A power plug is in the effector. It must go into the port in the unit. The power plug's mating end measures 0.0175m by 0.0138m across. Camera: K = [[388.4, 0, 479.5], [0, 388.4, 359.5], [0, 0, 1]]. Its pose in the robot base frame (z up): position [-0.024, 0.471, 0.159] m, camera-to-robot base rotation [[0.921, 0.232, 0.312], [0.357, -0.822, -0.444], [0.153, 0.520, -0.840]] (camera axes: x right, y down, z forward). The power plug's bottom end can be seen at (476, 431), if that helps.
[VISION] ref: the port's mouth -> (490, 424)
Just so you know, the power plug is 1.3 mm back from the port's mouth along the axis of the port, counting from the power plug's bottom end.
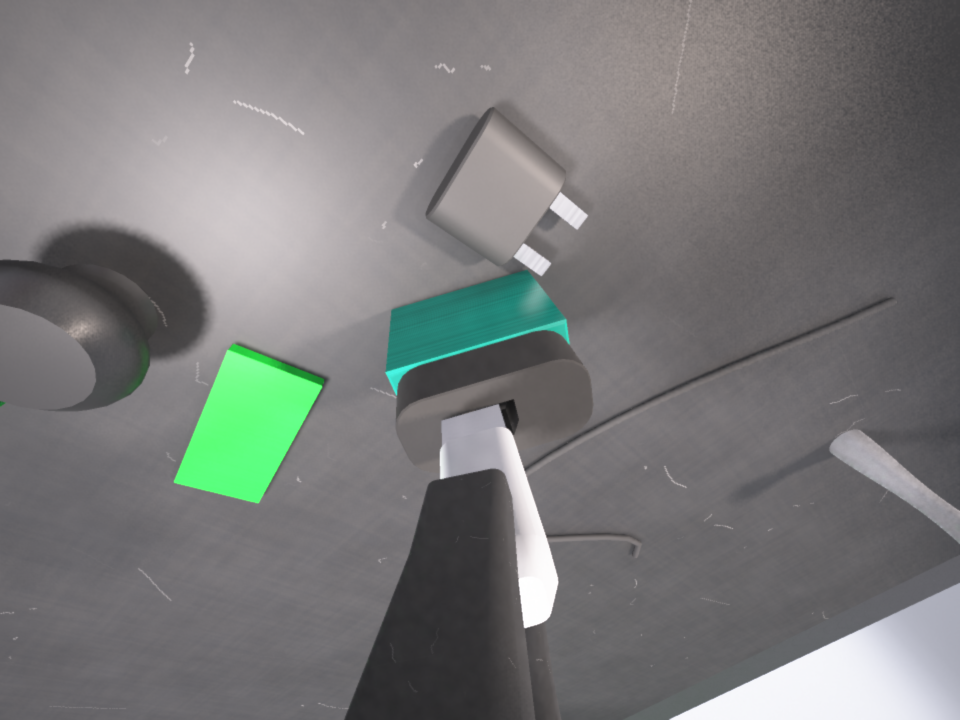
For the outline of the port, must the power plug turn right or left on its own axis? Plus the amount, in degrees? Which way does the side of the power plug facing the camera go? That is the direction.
0°

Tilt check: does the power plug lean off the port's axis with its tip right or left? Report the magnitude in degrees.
right, 1°

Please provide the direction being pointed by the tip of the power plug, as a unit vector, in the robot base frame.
[0.10, -0.14, -0.99]

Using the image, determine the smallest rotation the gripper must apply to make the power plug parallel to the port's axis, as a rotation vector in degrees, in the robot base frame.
[8, 6, 0]

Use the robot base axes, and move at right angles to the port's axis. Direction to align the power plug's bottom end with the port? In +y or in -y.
+y

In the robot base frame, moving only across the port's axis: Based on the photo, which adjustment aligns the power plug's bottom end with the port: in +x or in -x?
+x

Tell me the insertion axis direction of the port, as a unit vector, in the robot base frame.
[0.00, 0.00, -1.00]

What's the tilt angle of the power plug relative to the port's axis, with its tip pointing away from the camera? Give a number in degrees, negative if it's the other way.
10

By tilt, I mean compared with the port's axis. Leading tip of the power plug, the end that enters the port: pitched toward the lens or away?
Away
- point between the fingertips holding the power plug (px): (487, 544)
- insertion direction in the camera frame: [-0.15, -0.52, 0.84]
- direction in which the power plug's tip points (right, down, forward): [-0.10, -0.38, 0.92]
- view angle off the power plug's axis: 33°
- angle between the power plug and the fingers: 7°
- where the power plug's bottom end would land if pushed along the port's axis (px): (475, 428)
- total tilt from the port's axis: 10°
